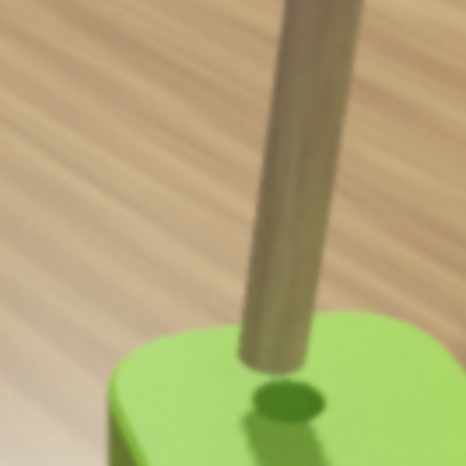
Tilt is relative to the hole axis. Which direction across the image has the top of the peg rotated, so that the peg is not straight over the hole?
Right

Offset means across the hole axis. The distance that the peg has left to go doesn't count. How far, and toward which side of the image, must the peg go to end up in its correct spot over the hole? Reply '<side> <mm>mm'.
right 1.5mm

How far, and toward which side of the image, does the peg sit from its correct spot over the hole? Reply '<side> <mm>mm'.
left 1.5mm
